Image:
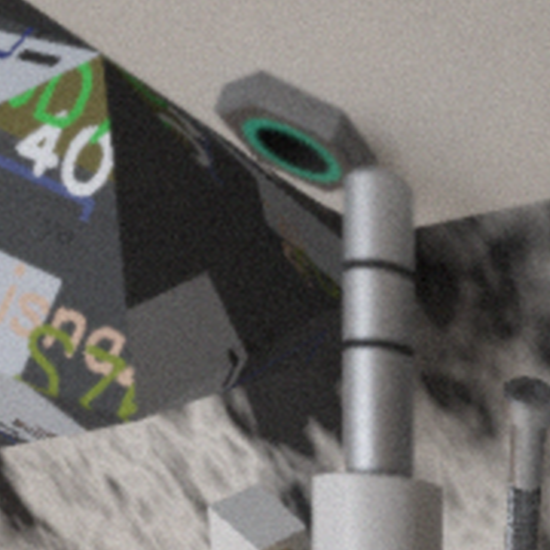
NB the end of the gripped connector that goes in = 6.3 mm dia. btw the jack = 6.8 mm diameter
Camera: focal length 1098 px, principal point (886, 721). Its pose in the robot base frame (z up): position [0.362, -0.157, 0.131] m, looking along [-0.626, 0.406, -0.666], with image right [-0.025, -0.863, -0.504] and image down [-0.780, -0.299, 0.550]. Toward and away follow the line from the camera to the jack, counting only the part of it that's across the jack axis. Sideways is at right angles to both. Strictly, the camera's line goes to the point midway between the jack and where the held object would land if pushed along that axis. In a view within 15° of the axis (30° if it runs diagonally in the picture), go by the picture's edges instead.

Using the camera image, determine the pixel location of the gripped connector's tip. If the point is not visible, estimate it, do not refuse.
(379, 176)
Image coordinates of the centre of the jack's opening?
(292, 150)
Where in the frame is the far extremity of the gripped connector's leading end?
(375, 184)
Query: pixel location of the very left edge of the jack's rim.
(255, 131)
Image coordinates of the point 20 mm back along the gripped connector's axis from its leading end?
(379, 382)
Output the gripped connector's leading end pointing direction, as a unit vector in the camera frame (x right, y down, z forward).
[0.02, -1.00, -0.05]
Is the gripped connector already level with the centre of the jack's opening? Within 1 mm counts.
yes
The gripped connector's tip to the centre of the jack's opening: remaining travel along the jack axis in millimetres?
1 mm
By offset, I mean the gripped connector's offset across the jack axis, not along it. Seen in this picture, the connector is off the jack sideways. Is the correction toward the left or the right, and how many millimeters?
Toward the left, 8 mm
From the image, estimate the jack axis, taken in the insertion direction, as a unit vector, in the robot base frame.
[0.65, 0.15, -0.74]
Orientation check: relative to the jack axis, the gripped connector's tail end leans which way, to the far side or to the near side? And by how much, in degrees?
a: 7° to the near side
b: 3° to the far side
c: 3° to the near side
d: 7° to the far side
b
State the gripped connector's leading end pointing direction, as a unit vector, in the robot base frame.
[0.81, 0.26, -0.53]
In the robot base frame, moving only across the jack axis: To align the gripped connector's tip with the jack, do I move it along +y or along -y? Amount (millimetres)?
9 mm +y
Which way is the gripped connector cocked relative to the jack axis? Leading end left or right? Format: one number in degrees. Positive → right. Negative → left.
-17
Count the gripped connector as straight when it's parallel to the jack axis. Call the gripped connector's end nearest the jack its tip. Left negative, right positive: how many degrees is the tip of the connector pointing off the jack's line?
-17°
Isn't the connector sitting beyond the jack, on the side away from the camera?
No
